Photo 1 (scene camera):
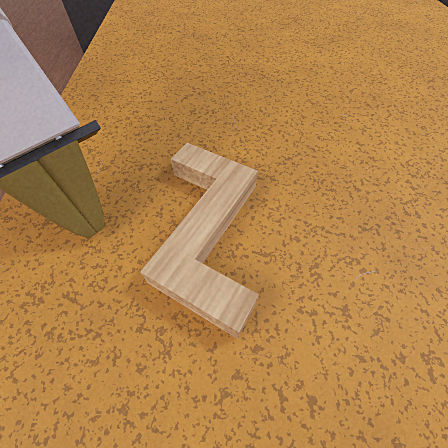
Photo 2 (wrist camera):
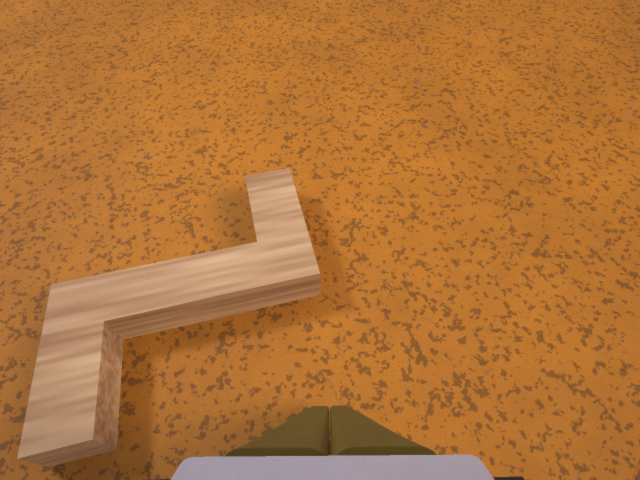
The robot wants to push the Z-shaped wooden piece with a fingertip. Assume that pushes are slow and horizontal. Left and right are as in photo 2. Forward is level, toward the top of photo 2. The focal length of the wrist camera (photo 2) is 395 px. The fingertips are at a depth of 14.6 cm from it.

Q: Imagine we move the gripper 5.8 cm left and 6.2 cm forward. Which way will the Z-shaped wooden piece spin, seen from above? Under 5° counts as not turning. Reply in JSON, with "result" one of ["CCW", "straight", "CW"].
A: {"result": "CCW"}

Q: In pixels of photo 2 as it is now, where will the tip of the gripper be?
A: (204, 272)
